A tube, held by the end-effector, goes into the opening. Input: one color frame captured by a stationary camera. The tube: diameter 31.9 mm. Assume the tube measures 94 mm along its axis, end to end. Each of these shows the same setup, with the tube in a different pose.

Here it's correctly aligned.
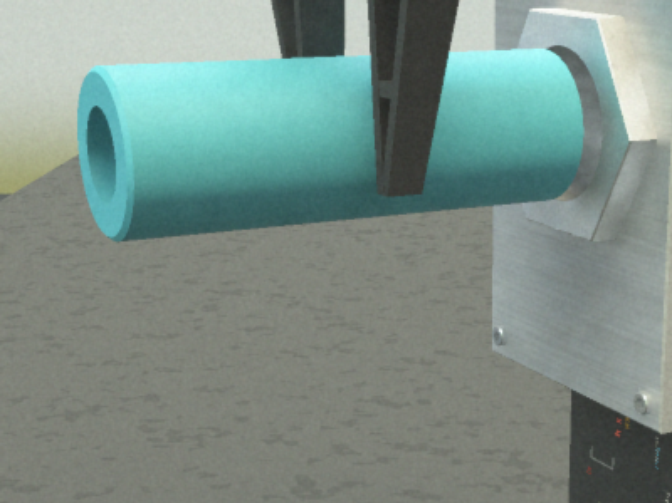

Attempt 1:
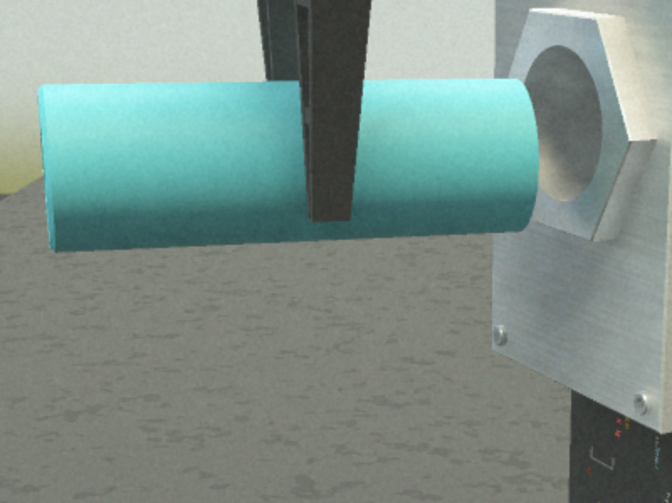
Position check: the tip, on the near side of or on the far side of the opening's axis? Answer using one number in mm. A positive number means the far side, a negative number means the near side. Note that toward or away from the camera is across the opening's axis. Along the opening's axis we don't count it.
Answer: -1.7
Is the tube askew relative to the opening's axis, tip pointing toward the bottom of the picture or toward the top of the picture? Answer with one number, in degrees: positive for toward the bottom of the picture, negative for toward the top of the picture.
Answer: 3
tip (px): [515, 155]
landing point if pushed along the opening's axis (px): [565, 151]
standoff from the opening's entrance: 12.5 mm

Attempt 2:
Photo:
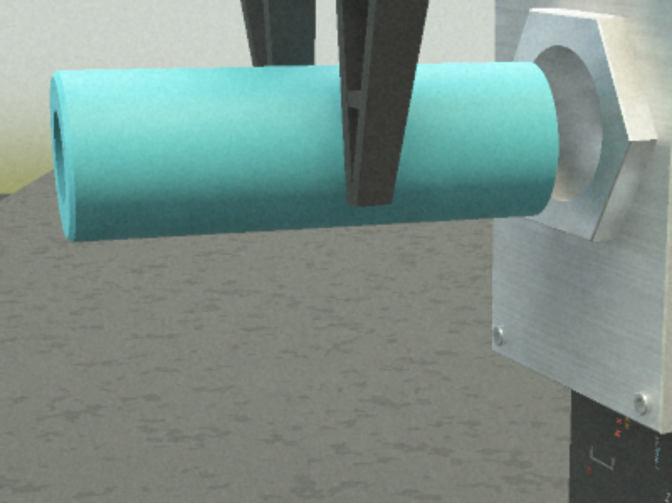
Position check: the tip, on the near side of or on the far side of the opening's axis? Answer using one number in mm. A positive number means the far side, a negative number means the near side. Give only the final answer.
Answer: -4.0
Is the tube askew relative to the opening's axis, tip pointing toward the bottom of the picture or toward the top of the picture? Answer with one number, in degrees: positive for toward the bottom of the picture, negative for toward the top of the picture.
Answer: 2
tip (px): [529, 139]
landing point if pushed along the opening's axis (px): [570, 136]
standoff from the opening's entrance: 10.1 mm

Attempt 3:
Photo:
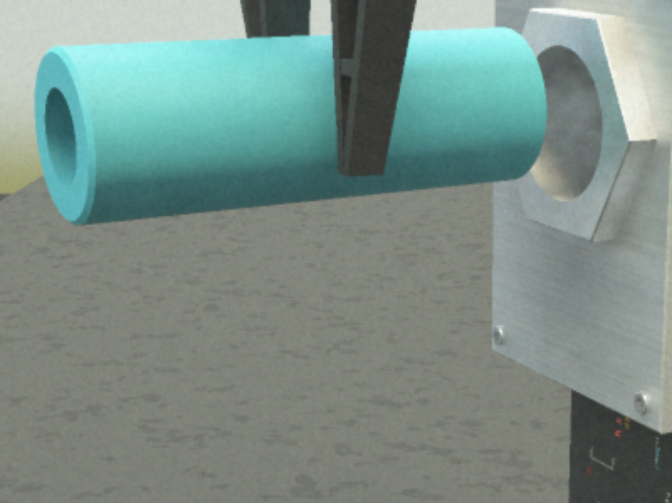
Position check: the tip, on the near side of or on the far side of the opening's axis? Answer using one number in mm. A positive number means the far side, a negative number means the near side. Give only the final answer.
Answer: 3.4
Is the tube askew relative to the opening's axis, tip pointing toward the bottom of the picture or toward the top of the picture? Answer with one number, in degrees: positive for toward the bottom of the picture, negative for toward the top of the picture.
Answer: -1
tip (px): [504, 104]
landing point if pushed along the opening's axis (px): [549, 101]
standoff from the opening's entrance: 11.3 mm

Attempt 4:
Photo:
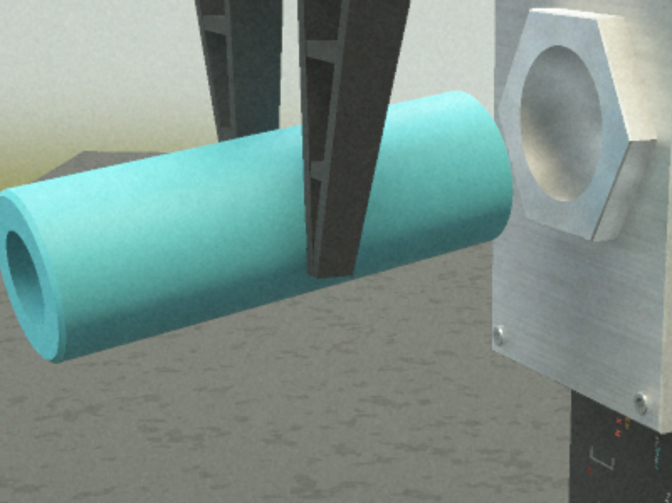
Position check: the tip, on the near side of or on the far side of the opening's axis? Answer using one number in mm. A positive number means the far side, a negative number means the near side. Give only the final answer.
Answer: 1.4
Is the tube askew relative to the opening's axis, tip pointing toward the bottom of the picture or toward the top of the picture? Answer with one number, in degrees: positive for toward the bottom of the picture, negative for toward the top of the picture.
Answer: -8
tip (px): [469, 167]
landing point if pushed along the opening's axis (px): [558, 160]
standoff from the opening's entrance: 22.1 mm

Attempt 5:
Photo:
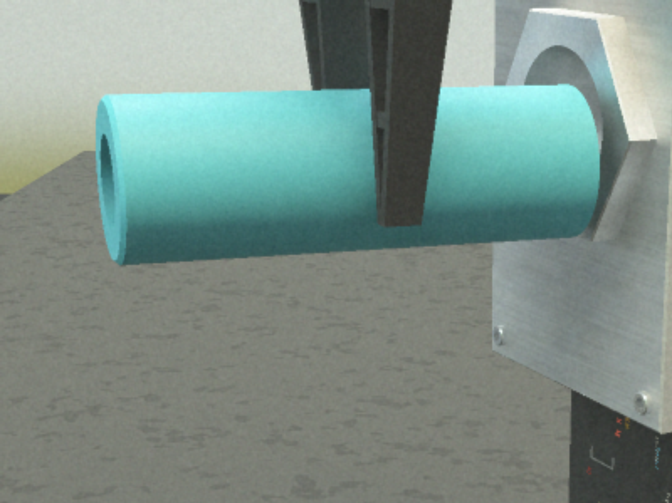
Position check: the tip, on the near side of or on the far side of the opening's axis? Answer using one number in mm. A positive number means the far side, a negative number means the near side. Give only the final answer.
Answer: -6.4
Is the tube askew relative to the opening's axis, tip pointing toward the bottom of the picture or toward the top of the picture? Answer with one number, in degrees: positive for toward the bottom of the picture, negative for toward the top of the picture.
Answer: 2
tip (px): [567, 161]
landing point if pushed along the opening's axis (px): [578, 160]
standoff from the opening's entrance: 2.6 mm

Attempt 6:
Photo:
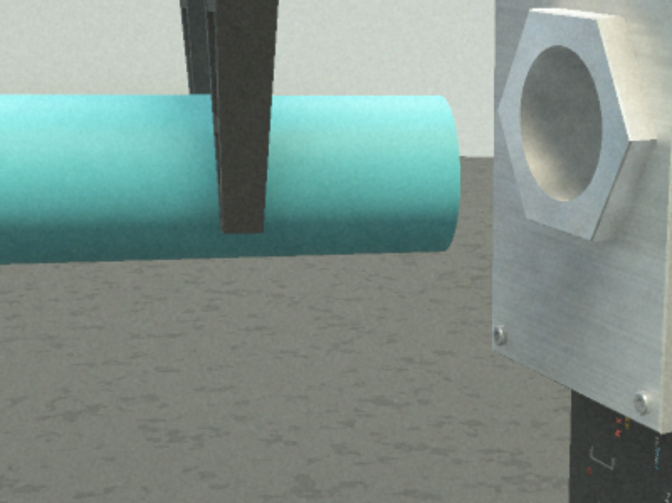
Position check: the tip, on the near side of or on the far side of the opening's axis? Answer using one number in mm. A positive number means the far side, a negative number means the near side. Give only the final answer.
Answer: 0.8
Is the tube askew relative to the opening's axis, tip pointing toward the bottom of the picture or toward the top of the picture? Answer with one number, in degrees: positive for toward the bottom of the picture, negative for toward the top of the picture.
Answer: 4
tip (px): [440, 174]
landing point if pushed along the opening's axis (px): [560, 164]
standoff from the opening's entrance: 29.2 mm

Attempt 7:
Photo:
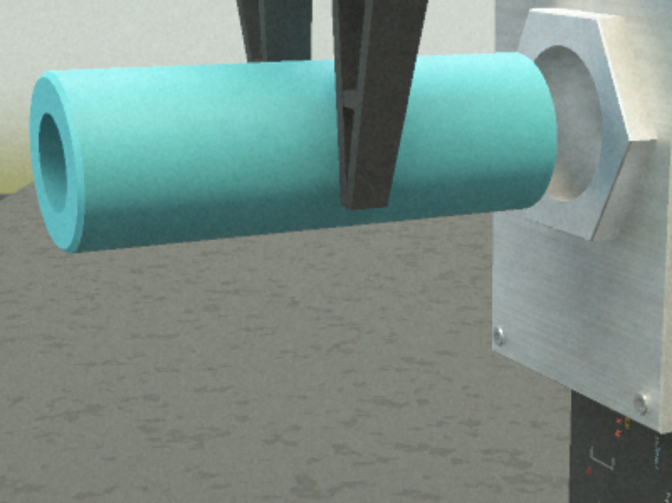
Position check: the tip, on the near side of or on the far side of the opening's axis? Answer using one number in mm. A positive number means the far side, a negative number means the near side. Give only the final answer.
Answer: -6.5
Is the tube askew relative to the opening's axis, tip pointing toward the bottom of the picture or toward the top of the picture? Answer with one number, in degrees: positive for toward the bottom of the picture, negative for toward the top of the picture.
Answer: 0
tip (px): [516, 131]
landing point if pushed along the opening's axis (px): [576, 127]
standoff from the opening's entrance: 14.7 mm
